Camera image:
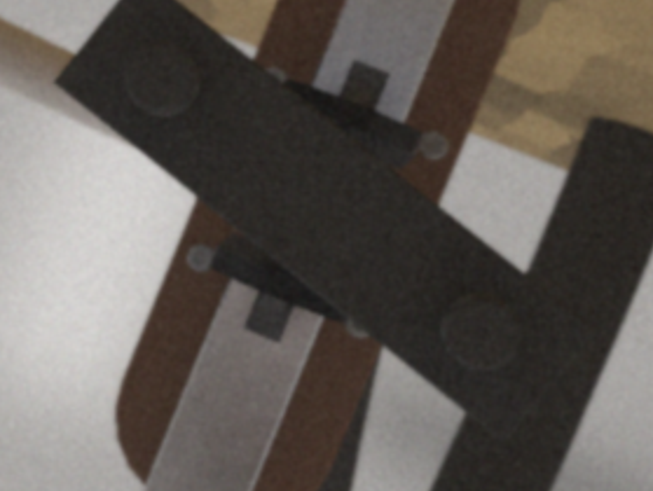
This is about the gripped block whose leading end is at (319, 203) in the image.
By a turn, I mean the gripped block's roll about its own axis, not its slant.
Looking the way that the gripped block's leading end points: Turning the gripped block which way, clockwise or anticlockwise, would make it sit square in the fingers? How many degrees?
16° clockwise
